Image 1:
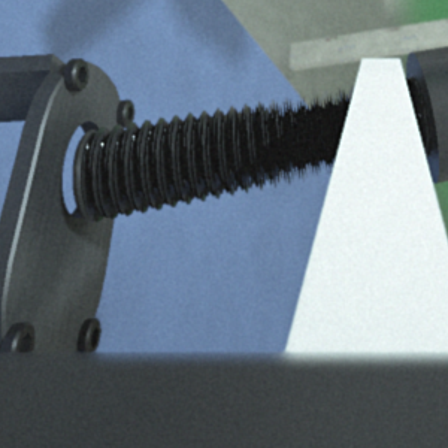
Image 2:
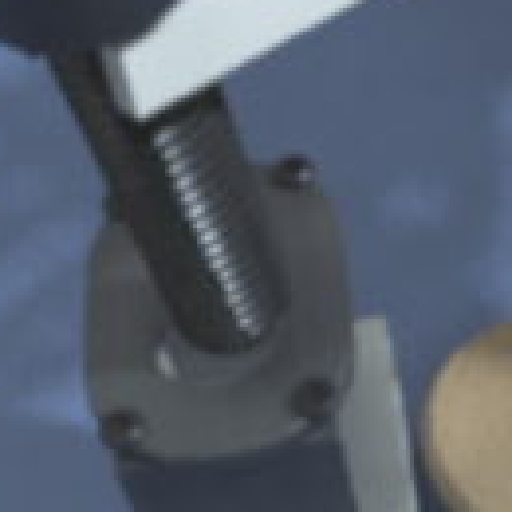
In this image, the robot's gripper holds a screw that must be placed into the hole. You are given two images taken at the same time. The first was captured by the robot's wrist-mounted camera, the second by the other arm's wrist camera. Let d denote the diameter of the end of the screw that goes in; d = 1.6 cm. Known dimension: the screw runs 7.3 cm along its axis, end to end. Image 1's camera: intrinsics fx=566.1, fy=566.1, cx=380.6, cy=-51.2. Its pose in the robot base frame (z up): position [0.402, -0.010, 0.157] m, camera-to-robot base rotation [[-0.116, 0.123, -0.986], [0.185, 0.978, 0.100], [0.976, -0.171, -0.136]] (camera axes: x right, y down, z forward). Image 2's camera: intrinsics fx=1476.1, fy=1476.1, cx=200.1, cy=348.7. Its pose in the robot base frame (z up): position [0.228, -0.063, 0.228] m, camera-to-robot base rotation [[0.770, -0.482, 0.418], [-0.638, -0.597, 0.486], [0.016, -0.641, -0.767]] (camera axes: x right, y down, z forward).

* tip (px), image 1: (88, 175)
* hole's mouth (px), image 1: (85, 168)
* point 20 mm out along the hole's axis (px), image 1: (196, 160)
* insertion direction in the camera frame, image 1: [-1.00, 0.05, -0.06]
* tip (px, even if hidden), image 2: (234, 307)
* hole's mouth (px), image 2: (215, 334)
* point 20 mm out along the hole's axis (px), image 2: (180, 228)
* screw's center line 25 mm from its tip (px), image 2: (184, 189)
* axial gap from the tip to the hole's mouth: 2.2 mm
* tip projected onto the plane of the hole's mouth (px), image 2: (238, 318)
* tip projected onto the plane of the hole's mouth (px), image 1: (76, 176)
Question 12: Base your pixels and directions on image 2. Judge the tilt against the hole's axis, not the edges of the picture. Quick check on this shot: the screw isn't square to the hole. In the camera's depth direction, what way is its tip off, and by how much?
Away from the camera, 6°
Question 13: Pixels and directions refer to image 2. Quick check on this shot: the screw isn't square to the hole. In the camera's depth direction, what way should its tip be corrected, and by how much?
Toward the camera, 6°
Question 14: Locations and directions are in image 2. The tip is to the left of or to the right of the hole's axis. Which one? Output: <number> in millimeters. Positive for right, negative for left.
3.4
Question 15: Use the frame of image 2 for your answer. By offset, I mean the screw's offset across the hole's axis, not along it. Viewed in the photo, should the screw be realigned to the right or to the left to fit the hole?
Left
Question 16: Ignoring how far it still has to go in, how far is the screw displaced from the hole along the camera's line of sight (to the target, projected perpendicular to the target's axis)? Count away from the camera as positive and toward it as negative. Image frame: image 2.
+1.4 mm
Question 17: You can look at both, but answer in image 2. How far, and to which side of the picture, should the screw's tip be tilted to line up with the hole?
3° to the left
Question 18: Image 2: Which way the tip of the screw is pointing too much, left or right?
It points too much to the right.
